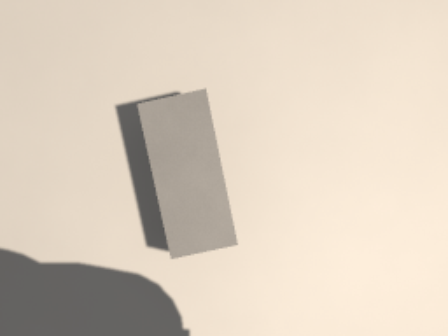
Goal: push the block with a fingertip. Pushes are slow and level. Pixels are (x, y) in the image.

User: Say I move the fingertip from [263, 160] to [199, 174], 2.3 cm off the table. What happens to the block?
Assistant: It slides along with almost no turn.
